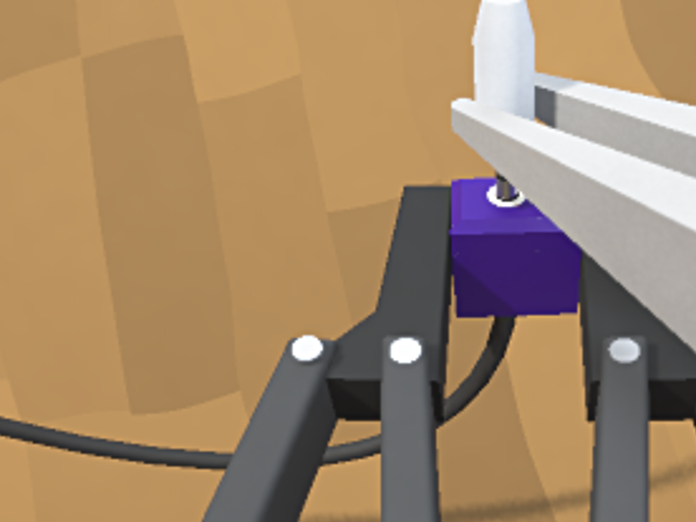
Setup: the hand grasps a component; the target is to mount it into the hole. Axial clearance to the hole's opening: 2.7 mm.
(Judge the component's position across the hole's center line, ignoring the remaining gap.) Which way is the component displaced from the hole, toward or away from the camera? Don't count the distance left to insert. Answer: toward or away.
toward
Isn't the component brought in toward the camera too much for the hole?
Yes
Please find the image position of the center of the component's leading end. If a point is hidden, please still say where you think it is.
[506, 194]
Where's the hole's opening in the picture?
[507, 194]
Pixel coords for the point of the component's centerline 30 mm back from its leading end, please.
[503, 35]
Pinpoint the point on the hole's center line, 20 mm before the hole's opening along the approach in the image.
[506, 95]
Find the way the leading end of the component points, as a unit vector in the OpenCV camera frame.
[0.01, 0.82, 0.58]
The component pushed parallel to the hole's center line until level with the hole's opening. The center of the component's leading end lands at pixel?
[506, 207]
